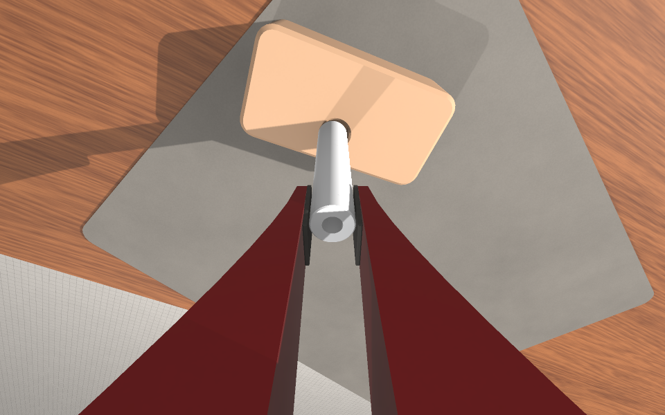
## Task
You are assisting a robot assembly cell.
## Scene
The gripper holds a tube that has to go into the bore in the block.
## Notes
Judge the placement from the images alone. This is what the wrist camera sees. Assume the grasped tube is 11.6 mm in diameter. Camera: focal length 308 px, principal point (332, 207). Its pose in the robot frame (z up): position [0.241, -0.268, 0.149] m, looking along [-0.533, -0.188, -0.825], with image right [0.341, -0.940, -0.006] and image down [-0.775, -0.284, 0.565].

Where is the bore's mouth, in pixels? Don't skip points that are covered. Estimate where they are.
(334, 134)

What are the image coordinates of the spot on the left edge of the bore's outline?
(320, 134)

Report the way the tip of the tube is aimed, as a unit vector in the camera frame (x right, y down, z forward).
[0.00, -0.57, 0.82]

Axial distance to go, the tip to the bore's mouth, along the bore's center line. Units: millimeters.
2 mm

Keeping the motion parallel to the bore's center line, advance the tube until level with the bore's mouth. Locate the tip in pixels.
(332, 133)

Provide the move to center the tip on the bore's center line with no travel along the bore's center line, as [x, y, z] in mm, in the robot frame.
[-0.1, -1.1, 0.0]

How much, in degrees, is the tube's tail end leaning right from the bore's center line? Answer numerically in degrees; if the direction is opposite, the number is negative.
0

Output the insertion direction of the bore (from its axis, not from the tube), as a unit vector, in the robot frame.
[0.00, 0.00, -1.00]

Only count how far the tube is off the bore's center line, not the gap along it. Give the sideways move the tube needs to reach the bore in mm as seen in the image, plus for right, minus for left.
+1 mm

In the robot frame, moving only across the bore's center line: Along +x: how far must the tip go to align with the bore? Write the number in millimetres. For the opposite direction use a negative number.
0
